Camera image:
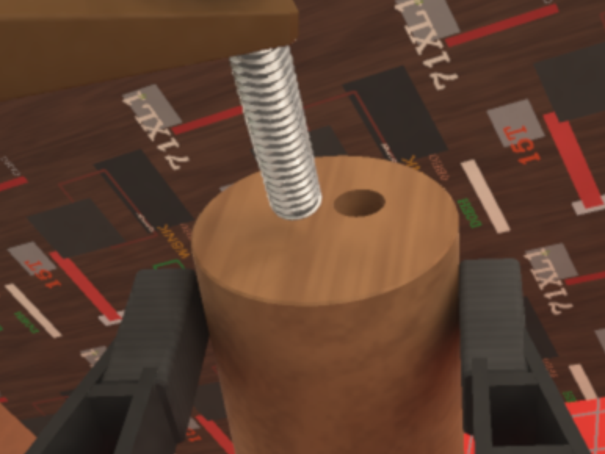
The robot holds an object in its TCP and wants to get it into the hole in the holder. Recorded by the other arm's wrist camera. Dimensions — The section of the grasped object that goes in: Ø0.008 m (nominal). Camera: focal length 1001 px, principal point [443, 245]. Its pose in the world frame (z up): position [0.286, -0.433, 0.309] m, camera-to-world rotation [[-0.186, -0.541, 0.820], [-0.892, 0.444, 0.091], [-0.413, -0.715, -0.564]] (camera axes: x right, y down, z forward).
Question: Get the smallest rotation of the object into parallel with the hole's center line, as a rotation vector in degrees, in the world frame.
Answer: [4, 17, 7]

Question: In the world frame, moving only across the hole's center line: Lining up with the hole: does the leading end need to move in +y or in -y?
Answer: -y

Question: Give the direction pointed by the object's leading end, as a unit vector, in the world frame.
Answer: [0.34, 0.30, -0.89]

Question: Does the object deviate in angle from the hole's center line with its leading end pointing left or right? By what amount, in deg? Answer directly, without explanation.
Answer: Right, 3°

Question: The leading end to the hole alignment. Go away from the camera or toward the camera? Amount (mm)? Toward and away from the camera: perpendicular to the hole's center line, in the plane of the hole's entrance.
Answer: Away, 7.7 mm

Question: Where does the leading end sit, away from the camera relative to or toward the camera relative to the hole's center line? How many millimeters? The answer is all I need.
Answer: Toward, 7.7 mm

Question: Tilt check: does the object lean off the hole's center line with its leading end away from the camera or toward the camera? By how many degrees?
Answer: Away, 19°

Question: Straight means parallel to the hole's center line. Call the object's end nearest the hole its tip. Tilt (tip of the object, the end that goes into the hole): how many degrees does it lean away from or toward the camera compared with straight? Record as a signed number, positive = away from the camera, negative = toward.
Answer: 19°

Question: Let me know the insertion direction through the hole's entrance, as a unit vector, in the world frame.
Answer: [0.02, 0.39, -0.92]

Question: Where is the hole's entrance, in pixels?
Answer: [359, 202]

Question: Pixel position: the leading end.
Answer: [296, 201]

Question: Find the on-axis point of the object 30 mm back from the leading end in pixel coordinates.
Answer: [259, 55]

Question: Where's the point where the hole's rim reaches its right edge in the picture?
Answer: [385, 200]

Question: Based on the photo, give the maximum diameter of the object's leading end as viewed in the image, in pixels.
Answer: 51 px

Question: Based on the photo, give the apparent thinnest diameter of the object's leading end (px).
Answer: 39 px

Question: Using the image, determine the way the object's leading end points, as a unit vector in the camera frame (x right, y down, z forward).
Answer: [0.04, 0.59, 0.81]

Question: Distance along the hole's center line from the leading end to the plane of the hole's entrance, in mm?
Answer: 6.3 mm

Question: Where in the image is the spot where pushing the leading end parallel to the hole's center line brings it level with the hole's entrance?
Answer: [301, 235]

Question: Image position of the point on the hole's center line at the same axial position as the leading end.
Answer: [356, 169]
